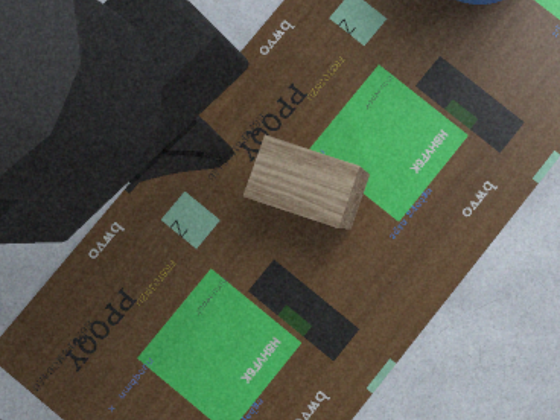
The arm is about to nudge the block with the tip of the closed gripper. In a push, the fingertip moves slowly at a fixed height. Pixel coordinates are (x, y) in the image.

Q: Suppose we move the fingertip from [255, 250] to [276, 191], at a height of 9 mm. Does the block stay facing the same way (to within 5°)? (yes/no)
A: no
